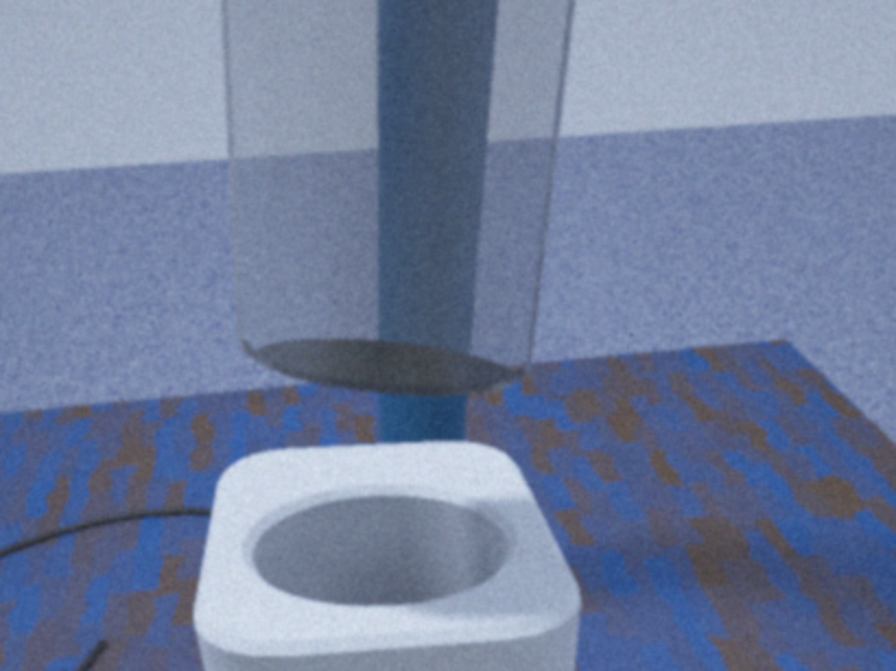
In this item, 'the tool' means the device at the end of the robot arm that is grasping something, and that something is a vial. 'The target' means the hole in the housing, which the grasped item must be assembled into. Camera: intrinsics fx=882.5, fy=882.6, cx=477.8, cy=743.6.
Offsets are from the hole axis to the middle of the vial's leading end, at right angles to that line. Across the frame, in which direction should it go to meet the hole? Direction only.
left
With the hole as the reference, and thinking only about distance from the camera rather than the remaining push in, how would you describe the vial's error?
Closer to the camera than the target
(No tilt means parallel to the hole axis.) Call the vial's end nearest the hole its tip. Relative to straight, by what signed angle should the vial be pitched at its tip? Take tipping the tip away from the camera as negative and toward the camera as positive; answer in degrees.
-5°
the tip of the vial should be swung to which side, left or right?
right
